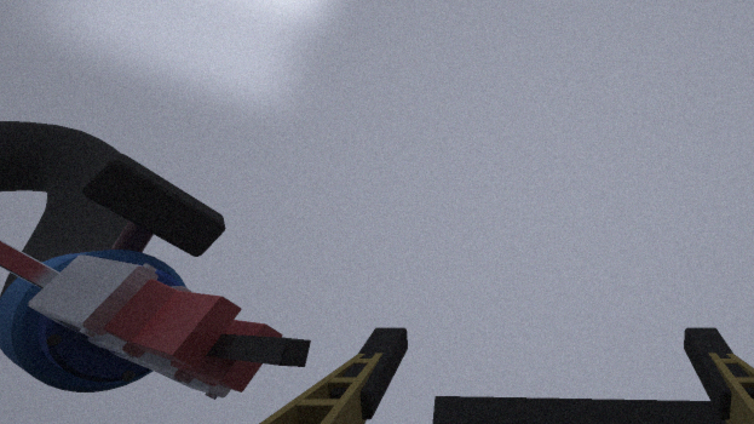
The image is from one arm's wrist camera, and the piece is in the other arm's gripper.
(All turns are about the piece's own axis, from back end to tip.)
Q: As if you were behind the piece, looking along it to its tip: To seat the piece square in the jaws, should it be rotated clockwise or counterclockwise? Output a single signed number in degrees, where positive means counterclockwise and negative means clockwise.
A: +24
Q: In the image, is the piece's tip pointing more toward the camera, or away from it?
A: toward
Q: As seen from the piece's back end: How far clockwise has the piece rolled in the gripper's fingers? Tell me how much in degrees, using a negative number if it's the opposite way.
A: +24
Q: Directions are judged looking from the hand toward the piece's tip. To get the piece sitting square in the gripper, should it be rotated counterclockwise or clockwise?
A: counterclockwise
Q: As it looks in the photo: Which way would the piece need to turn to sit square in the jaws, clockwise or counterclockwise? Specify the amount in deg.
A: clockwise, 24°
